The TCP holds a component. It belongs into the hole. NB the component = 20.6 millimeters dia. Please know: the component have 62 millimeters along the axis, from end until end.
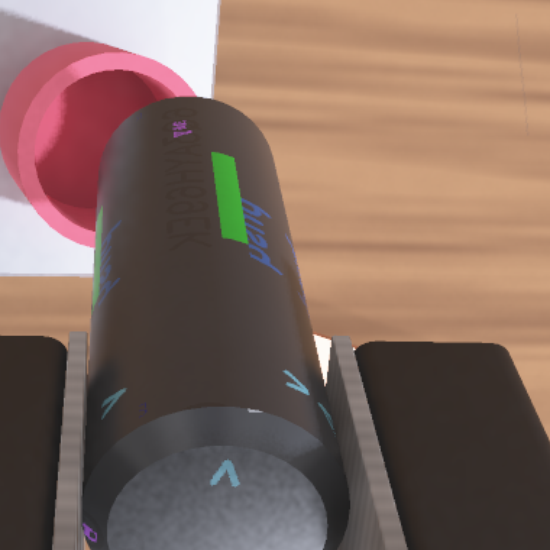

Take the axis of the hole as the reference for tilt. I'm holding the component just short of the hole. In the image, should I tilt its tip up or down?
Down
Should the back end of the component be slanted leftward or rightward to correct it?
It should be slanted rightward.
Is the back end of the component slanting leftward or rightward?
It slants leftward.
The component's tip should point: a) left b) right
a
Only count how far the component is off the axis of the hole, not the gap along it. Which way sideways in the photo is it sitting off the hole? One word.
right
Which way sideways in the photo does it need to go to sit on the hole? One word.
left
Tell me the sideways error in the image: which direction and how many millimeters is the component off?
Right, 4.9 mm
